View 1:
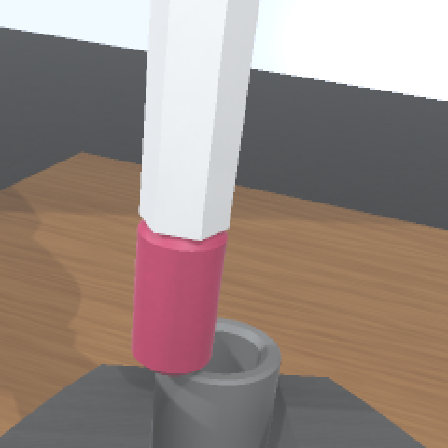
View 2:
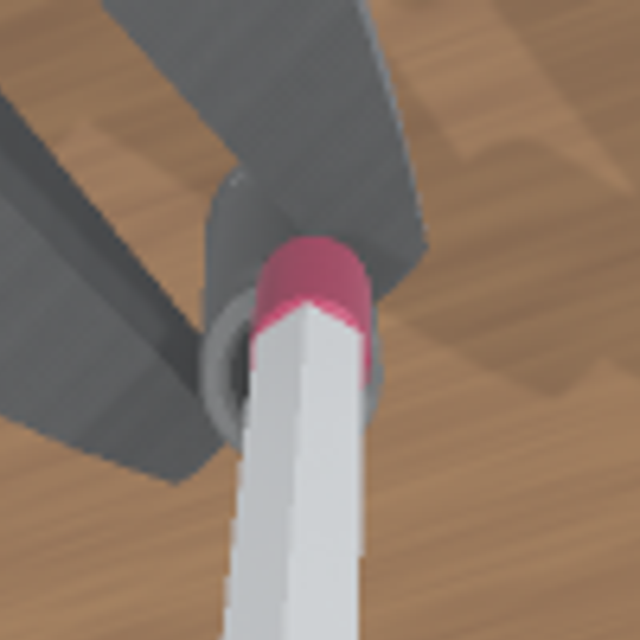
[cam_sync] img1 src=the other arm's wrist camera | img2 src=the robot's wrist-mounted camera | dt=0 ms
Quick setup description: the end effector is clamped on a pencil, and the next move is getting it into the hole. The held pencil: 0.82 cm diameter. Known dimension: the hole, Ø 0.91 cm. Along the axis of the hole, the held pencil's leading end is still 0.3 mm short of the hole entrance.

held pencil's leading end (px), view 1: (170, 358)
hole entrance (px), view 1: (219, 346)
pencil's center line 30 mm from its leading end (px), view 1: (201, 32)
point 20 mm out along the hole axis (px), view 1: (239, 156)
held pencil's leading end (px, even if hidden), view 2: (313, 293)
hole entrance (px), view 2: (291, 378)
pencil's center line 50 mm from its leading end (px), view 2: (295, 586)
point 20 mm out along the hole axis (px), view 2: (295, 484)
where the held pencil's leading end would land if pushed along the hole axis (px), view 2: (313, 292)
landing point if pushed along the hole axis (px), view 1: (170, 360)

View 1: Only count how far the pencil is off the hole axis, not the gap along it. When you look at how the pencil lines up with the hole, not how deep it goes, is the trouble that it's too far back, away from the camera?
No
